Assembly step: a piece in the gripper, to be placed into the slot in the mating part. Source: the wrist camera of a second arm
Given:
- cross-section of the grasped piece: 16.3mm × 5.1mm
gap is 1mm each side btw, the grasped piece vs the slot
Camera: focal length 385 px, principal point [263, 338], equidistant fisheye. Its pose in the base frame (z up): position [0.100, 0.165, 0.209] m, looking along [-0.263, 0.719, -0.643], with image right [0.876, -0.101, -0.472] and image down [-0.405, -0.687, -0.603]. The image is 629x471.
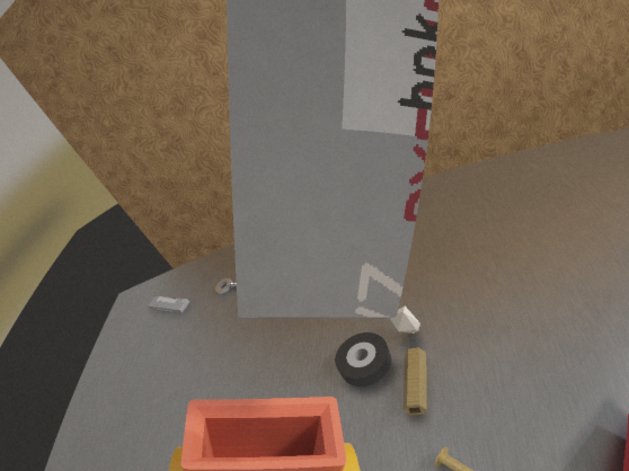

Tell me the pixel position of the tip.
[316, 308]
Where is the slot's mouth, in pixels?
[263, 431]
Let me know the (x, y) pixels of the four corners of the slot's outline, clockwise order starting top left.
[203, 413], [321, 410], [326, 450], [200, 452]
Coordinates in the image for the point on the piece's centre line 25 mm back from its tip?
[330, 58]
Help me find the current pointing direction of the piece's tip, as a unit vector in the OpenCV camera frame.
[0.01, 0.79, 0.62]
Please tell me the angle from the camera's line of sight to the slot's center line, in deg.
32 degrees
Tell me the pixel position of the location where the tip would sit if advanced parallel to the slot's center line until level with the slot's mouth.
[302, 426]
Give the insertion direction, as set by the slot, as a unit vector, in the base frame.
[-0.47, 0.00, -0.89]
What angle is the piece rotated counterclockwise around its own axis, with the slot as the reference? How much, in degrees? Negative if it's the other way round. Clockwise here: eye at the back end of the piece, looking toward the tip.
-1
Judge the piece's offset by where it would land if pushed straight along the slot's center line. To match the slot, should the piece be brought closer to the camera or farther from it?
Closer
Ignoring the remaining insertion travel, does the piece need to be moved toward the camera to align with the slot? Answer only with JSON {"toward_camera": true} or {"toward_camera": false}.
{"toward_camera": true}
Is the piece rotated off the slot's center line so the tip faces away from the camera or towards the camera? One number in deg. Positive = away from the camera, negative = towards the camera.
-6
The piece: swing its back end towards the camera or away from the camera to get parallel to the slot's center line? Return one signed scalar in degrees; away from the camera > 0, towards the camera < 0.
-6
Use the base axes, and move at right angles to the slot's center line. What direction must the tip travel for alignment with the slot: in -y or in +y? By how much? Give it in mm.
-y, 0.2 mm
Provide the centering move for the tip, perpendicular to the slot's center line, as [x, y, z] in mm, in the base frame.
[-5.3, -0.2, 2.8]
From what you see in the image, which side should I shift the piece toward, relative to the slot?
The left
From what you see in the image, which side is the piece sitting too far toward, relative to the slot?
The right
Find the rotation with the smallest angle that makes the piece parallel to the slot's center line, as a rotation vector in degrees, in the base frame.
[5, -1, -3]
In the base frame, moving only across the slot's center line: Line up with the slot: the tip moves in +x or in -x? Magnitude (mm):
-x, 5.3 mm
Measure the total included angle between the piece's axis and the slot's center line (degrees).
6 degrees
